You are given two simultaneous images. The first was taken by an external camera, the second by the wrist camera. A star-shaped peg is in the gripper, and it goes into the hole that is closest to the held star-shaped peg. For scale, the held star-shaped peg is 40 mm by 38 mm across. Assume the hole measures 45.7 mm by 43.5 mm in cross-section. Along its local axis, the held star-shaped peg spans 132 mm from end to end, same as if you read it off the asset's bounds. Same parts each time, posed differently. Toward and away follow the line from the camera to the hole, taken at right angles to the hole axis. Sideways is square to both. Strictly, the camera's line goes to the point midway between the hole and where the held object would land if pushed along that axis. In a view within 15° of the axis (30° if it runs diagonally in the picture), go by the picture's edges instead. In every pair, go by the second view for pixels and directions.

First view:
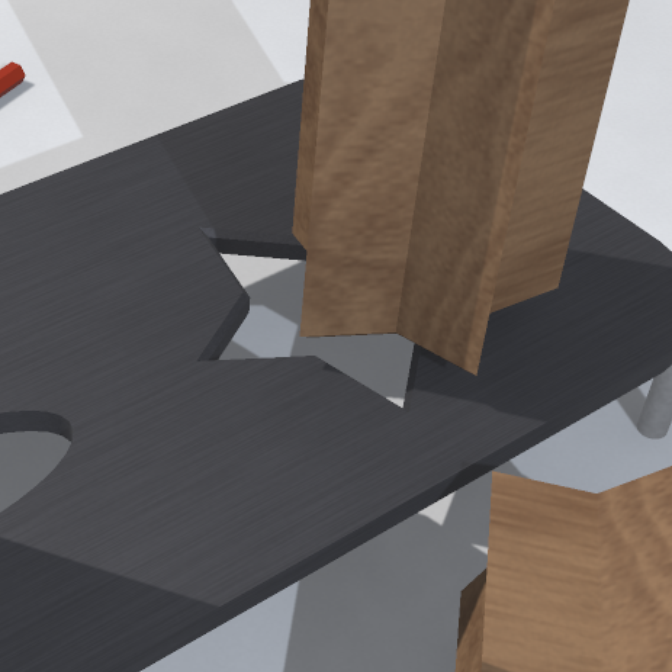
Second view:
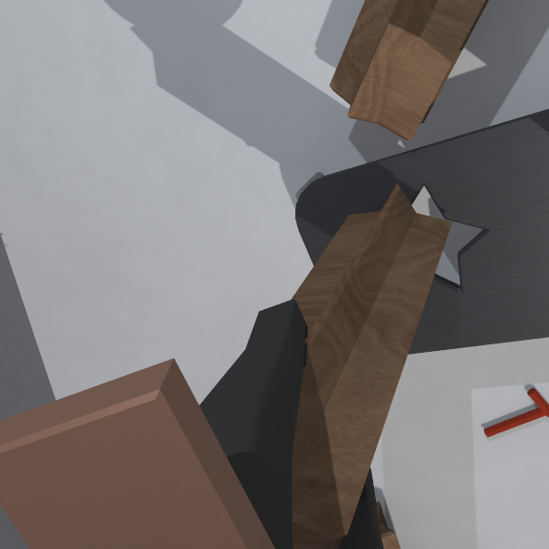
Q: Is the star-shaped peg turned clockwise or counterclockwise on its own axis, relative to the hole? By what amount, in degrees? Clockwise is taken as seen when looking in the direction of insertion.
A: 0°
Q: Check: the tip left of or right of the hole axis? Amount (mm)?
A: 10.3 mm left
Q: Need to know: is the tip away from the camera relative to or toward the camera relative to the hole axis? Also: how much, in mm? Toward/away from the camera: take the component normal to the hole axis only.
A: 2.2 mm toward
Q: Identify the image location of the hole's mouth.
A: (424,244)

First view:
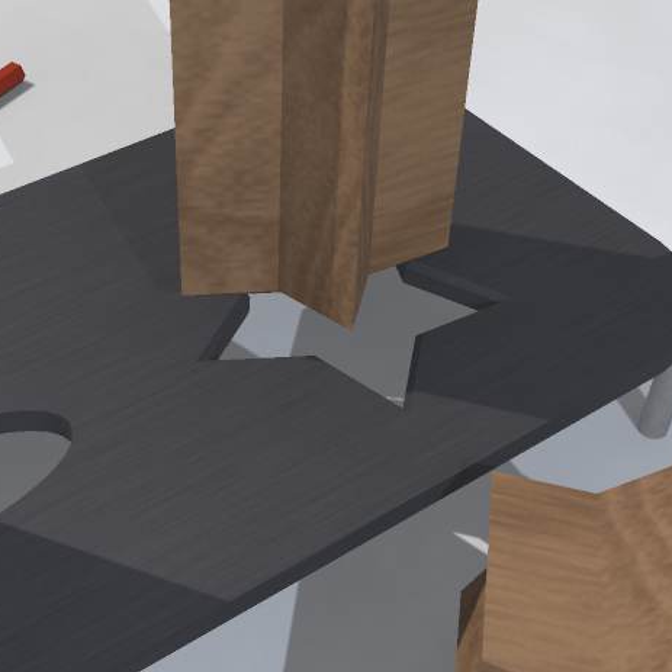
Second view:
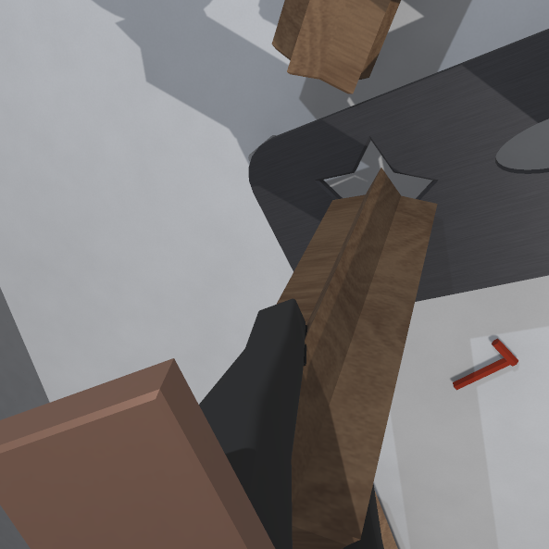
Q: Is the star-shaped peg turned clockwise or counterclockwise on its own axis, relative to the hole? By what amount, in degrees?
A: 2° clockwise
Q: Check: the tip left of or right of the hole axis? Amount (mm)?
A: 6.2 mm right
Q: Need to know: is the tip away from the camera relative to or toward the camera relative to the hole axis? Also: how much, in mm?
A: 1.5 mm away
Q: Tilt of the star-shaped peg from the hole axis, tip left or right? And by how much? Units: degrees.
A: 3° left
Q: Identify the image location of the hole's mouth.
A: (375,199)
